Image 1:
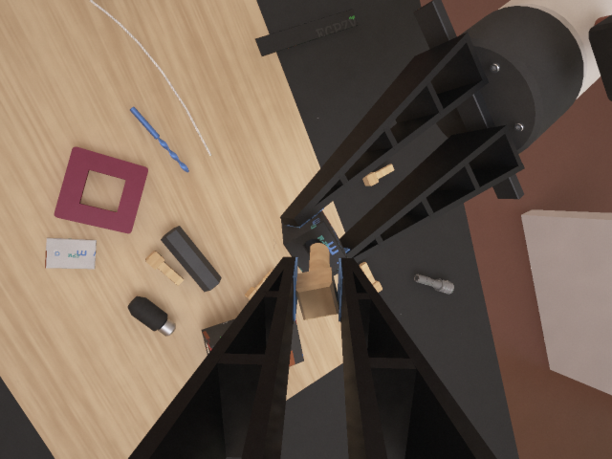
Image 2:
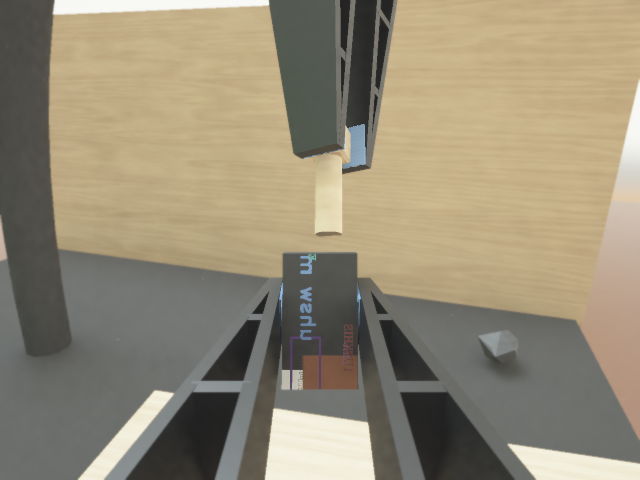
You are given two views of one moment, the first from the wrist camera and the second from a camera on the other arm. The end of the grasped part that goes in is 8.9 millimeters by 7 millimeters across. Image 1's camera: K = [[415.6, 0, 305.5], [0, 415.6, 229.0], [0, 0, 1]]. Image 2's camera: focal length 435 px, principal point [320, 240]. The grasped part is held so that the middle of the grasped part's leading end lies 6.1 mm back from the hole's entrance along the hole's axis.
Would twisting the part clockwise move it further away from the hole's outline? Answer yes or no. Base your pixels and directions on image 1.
Yes
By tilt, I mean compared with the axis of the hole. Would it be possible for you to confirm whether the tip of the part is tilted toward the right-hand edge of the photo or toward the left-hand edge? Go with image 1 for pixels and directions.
It is tilted toward the right-hand edge.
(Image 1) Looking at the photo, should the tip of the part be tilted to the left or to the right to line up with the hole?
To the left.
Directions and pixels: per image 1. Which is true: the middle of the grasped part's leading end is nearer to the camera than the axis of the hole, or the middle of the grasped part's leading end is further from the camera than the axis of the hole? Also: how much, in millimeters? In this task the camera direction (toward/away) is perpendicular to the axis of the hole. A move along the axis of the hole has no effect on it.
0.4 mm nearer
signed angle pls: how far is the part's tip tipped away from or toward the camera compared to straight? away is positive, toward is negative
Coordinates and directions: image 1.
-1.7°
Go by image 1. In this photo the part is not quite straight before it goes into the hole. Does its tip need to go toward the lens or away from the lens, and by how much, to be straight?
Away from the lens, 1.7°
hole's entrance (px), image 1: [313, 249]
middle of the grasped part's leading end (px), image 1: [318, 252]
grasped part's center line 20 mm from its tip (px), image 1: [318, 276]
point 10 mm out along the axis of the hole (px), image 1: [315, 258]
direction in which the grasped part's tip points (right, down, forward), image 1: [0.04, -0.38, 0.93]
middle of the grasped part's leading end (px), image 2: [328, 234]
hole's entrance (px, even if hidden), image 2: [328, 253]
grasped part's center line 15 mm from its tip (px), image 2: [328, 190]
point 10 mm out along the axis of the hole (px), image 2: [328, 223]
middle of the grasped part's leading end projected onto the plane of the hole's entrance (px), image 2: [328, 252]
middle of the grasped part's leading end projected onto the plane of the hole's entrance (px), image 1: [316, 247]
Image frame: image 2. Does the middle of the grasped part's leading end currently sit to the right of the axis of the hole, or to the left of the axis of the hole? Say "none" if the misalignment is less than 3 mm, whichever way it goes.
none
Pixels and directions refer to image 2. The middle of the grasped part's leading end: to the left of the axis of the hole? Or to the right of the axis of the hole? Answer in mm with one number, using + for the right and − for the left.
0.0
